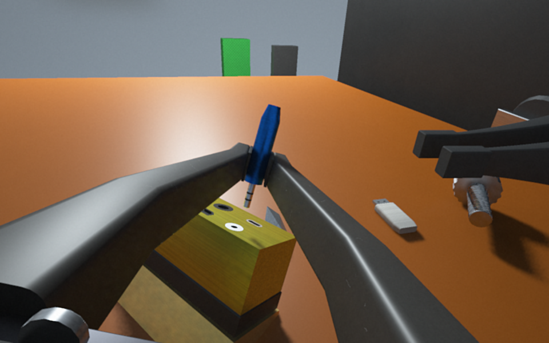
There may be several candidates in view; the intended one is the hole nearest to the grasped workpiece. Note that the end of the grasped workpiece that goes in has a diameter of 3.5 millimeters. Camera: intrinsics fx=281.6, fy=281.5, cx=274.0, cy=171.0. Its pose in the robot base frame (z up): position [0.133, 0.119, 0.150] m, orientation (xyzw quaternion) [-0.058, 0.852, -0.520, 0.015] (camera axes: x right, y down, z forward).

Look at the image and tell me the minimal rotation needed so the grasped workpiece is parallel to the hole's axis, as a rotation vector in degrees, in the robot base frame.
[2, 0, 1]

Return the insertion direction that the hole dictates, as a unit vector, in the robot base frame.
[0.20, 0.35, -0.91]

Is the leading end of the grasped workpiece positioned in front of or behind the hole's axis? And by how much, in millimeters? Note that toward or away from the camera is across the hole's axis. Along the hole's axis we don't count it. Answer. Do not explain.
Behind, 1.3 mm

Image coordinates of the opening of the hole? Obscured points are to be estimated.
[234, 227]

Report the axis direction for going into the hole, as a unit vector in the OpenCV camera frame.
[-0.27, 0.95, 0.13]

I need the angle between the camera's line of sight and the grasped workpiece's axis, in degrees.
72°

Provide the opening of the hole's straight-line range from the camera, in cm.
15.0 cm

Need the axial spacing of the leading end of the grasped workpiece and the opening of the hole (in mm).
11.2 mm

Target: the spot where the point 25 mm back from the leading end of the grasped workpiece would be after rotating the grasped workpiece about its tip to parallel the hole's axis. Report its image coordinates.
[258, 161]

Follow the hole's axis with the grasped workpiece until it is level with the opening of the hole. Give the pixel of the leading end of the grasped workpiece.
[240, 227]

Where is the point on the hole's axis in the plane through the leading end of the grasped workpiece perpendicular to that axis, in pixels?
[239, 206]
